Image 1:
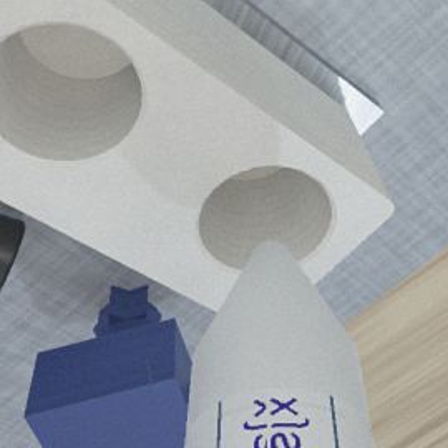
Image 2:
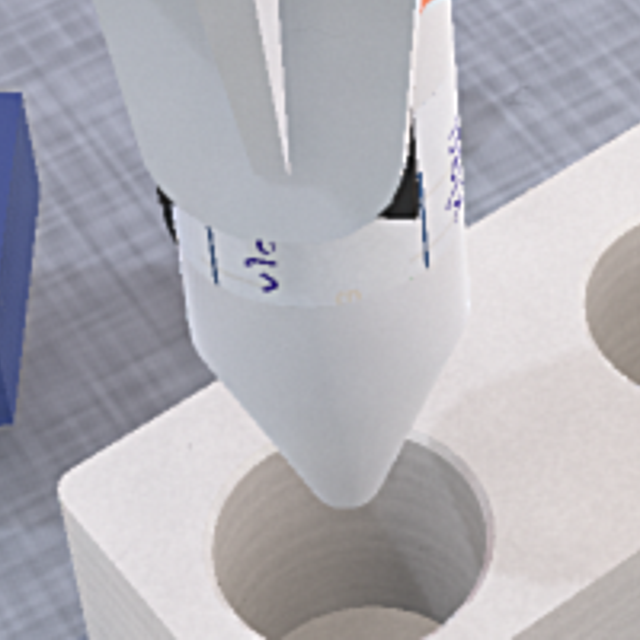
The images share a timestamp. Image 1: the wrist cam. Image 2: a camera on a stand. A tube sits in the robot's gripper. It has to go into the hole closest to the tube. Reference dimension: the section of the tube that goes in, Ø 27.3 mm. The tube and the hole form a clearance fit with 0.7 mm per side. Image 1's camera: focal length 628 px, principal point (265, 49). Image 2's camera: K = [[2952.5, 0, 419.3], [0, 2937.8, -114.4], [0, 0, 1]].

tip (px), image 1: (271, 253)
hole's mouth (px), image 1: (266, 224)
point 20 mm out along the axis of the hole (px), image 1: (281, 299)
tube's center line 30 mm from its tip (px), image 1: (276, 398)
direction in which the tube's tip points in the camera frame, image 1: [-0.02, -0.47, 0.88]
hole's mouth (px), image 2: (348, 536)
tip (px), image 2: (347, 483)
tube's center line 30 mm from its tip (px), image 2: (324, 264)
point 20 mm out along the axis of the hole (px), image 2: (336, 416)
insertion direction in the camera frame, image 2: [0.04, 0.74, 0.67]
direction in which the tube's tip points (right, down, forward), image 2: [0.06, 0.82, 0.57]
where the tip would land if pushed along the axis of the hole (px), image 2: (352, 534)
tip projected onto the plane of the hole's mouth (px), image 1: (265, 223)
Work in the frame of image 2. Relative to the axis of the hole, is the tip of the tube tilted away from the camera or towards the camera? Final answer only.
towards
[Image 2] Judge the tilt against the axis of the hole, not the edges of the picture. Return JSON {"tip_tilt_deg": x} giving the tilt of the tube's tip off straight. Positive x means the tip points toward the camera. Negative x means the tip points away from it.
{"tip_tilt_deg": 7}
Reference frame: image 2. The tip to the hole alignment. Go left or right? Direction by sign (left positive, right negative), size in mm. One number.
0.4
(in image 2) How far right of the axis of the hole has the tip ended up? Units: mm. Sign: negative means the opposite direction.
0.4
